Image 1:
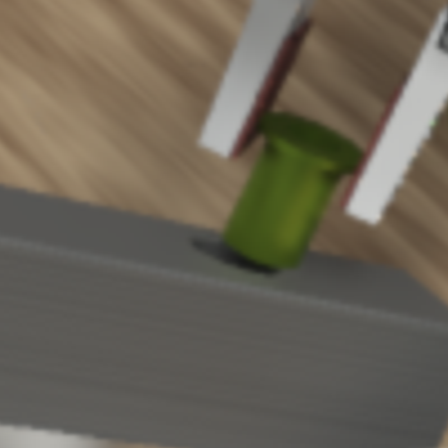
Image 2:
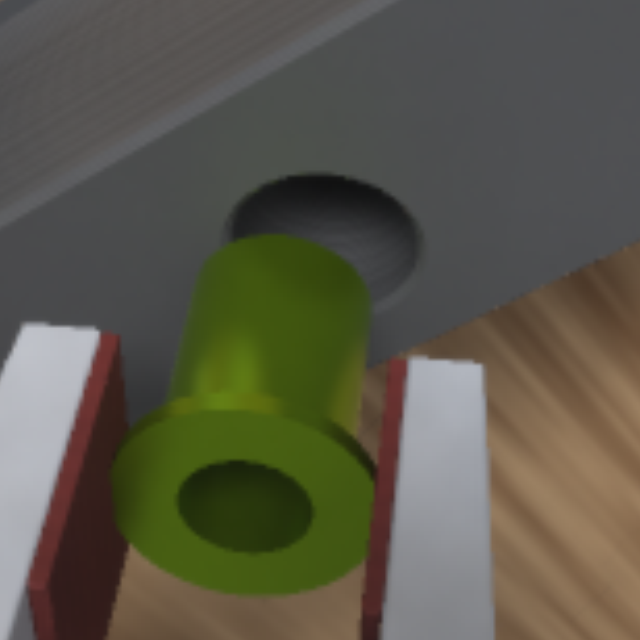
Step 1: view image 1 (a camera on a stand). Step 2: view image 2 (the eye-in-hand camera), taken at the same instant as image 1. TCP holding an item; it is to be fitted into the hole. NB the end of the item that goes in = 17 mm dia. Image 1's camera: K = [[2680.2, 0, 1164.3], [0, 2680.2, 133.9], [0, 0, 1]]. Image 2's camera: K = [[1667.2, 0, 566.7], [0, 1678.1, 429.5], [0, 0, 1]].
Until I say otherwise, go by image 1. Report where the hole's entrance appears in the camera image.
x=235, y=254
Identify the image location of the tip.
x=261, y=248
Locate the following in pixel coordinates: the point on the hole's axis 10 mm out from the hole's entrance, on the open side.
x=254, y=210
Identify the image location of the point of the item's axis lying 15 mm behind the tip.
x=291, y=185
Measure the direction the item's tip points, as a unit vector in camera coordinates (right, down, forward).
[-0.47, 0.87, 0.15]
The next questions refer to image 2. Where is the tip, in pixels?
x=283, y=305
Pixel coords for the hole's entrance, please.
x=324, y=251
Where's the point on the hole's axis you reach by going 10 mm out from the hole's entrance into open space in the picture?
x=318, y=329
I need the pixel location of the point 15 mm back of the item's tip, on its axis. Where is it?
x=262, y=415
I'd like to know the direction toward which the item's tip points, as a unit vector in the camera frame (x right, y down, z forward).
[0.00, -0.70, 0.71]
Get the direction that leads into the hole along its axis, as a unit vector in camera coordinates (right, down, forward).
[-0.04, -0.77, 0.64]
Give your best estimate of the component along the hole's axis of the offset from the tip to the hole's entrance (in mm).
2.0
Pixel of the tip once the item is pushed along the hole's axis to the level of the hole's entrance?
x=284, y=290
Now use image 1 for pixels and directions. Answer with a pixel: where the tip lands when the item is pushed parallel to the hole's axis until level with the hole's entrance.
x=257, y=256
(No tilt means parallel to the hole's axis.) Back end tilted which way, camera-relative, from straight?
Toward the camera.
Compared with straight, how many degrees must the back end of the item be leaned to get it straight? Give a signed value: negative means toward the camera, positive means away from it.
+6°
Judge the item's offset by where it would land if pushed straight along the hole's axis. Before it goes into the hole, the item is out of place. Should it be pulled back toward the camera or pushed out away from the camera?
Pulled back
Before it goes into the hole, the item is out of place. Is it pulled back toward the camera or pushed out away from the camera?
Pushed out
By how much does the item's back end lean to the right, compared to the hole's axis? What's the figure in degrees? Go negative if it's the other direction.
2
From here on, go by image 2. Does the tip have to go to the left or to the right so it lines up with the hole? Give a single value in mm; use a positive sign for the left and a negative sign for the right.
-3.4
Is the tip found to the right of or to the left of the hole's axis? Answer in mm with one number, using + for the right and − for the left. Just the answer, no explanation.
-3.4
